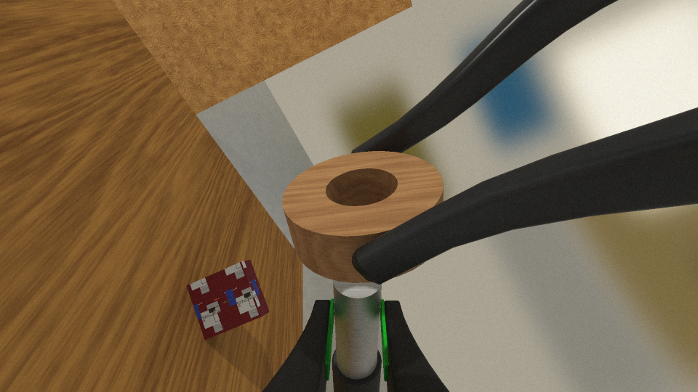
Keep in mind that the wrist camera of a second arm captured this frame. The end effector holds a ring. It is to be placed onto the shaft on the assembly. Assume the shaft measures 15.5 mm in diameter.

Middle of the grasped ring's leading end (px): (367, 228)
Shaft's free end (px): (357, 278)
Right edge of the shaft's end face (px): (382, 279)
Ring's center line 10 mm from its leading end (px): (362, 196)
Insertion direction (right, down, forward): [0.00, 0.83, 0.55]
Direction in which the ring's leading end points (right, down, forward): [0.13, 0.84, 0.52]
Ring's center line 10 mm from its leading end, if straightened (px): (368, 196)
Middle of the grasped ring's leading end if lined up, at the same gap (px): (358, 214)
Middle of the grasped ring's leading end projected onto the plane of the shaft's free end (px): (365, 293)

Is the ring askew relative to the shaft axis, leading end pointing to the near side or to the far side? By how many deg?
2° to the near side

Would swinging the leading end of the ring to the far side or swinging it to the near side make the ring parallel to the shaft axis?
Far side

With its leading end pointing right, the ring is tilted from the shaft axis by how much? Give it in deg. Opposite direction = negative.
8

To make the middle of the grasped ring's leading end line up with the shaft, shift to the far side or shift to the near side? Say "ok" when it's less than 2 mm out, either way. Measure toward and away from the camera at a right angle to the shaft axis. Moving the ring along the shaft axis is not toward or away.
Far side

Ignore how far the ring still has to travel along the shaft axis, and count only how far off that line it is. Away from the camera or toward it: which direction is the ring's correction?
Away from the camera.
